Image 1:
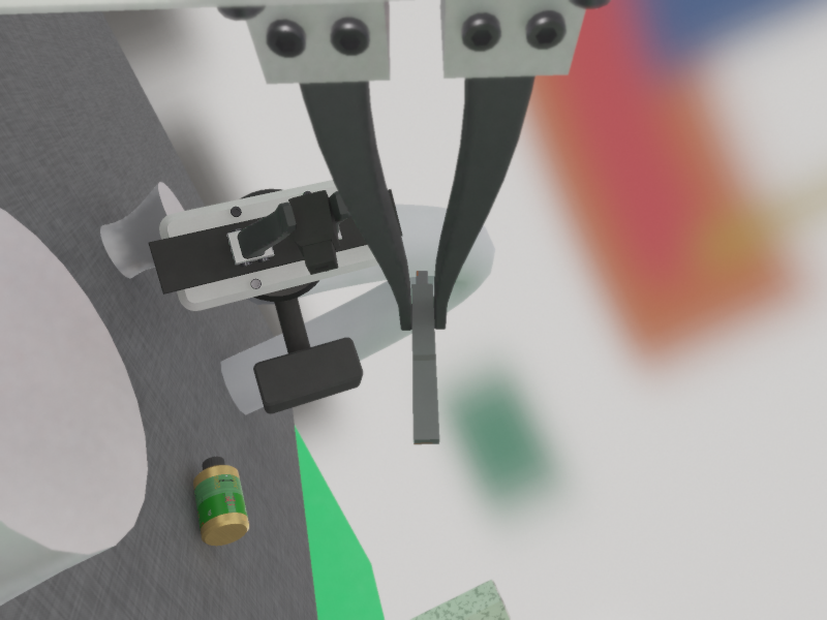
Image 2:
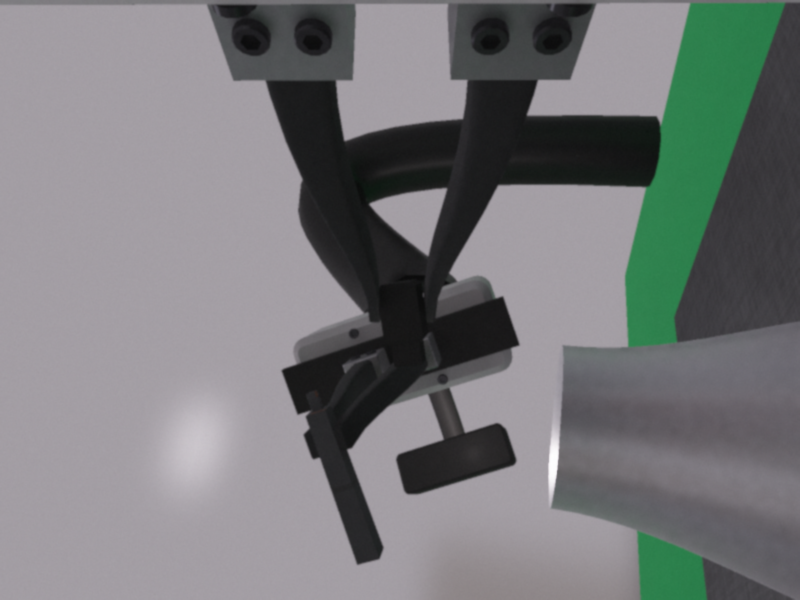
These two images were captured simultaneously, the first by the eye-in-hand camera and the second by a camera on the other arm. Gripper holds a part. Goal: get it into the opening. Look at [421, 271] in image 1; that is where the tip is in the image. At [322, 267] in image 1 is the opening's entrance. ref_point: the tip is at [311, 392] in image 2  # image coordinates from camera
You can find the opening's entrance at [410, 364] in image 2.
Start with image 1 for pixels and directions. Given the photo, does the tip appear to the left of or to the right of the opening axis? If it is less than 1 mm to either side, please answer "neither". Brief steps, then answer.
Tip at [421, 271], opening at [322, 267]
Gap along the axis ≈ 3.3 mm
Pushed straight in, it lands at [419, 261]
Its miss has a component of 95.9 px to the right
Scale that way ≈ 3.43 px/mm
Offset = 95.9 / 3.43 = 28.0 mm
Final answer: right
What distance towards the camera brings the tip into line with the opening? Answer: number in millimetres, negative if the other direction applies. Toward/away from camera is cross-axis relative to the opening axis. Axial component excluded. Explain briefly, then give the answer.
Image 1: tip at [421, 271], opening at [322, 267]
Image 2: tip at [311, 392], opening at [410, 364]
Let g be the gap along the axis, d the offset away from image 1's camera, and s the offset to the right in image 1
s ≈ 27.9 mm
In image 1 it looks 5.9 mm out along the axis: 0.86 g + 0.51 d - 0.05 s = 5.9
In image 2 it looks 3.9 mm out along the axis: 0.98 g + 0.21 d - 0.04 s = 3.9
Solving: g = 3.2 mm, d = 8.9 mm
Final answer: 8.9
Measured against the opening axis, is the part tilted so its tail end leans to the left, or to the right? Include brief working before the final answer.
Tip at [421, 271]
50 mm back along its center line: [426, 439]
If it were straight, that would be at [464, 434]
The difference has a component of 38.2 px to the left
At about 3.8 px/mm, that's 38.2 / 3.8 = 10.1 mm
Its tail end leans asin(10.1 / 50) = 12° that way, so its tip points to the right
Final answer: left
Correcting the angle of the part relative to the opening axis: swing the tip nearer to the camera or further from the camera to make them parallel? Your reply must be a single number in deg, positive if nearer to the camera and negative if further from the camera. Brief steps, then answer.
If it were straight, the part would be seen about 62° from end-on
It's seen about 62° from end-on
Its tail end leans 62 - 62 = 0°
Final answer: 0
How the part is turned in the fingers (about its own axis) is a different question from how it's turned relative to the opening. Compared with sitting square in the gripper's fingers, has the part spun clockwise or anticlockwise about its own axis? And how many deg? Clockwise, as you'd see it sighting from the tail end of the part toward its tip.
Unclear from this view: somewhere between 12° clockwise and 25° anticlockwise. A closer look or another angle would help.
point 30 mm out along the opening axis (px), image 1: [339, 364]
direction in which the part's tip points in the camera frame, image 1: [-0.02, -0.91, 0.41]
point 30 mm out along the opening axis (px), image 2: [424, 463]
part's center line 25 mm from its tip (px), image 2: [340, 473]
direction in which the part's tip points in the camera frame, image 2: [-0.33, -0.94, -0.04]
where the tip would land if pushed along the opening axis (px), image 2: [309, 380]
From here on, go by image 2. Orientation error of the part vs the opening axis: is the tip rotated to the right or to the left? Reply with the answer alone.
left
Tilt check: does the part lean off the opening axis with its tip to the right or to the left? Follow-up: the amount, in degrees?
11° left
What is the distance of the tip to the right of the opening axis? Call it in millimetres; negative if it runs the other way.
-29.2
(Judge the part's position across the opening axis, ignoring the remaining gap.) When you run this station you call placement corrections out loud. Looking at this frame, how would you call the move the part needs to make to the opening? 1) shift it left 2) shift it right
2
